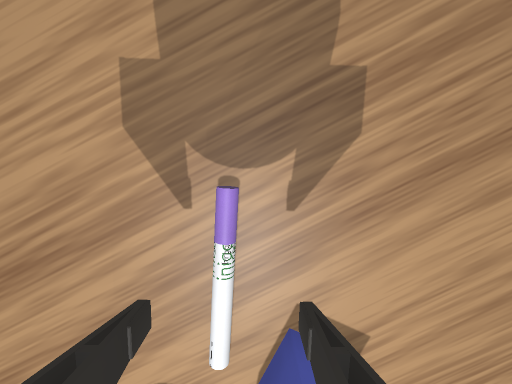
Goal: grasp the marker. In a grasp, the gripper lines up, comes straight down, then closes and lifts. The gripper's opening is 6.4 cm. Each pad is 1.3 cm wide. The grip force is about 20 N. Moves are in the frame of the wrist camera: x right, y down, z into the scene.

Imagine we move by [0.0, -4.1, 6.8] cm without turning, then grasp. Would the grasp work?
Yes.

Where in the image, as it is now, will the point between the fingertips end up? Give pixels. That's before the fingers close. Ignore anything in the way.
[238, 208]

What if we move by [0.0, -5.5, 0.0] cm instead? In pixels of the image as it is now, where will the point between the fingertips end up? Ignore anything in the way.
[225, 187]

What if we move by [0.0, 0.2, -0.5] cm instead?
[224, 326]

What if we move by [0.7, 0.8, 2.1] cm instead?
[244, 307]

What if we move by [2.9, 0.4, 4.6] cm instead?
[281, 280]

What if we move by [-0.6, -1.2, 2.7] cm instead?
[221, 265]

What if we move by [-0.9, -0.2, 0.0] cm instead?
[206, 309]

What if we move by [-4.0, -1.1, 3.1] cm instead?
[163, 264]

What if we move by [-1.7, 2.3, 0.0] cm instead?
[186, 368]
